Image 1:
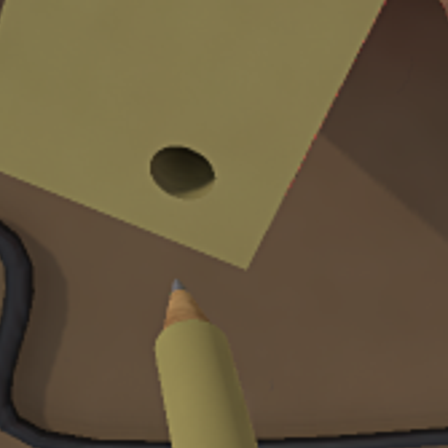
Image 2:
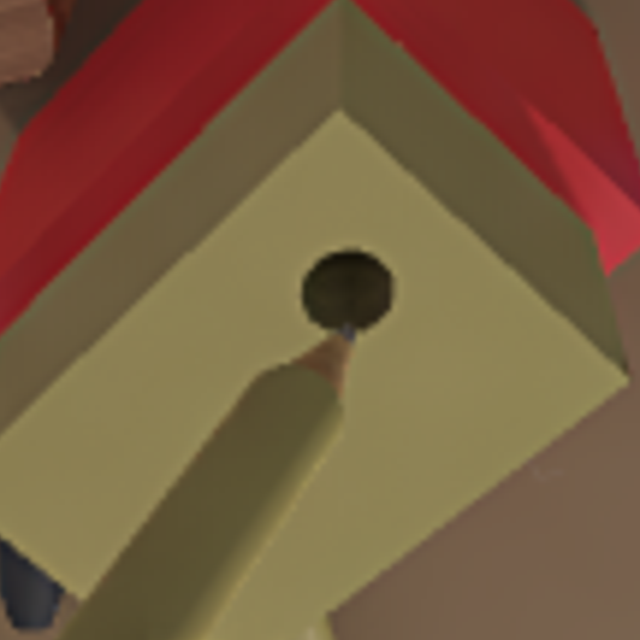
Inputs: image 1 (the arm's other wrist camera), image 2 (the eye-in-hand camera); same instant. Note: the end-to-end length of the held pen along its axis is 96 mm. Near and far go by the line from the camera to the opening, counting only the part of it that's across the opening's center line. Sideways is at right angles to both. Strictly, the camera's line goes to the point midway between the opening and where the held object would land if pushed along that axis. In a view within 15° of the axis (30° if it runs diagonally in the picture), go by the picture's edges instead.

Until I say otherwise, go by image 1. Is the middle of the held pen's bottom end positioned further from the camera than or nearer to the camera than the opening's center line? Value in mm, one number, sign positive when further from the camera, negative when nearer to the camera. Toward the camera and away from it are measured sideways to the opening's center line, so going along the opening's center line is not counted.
5
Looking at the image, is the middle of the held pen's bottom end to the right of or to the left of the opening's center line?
Right
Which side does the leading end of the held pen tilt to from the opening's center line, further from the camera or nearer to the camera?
Further
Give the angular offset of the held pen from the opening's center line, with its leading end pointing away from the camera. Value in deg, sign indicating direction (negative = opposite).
10
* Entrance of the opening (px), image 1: (183, 173)
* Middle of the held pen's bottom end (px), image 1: (177, 282)
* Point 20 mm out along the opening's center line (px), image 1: (156, 245)
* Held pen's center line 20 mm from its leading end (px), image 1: (196, 363)
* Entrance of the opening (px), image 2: (347, 292)
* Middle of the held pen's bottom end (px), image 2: (352, 328)
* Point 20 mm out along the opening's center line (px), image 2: (346, 388)
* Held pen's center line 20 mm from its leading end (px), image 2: (279, 431)
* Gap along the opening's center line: 20 mm
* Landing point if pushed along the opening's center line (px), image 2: (352, 234)
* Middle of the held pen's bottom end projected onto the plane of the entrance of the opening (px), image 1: (200, 207)
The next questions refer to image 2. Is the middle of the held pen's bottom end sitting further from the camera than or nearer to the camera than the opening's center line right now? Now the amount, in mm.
6 mm nearer
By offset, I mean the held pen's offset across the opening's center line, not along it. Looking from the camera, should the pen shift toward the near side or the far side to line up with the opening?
Far side
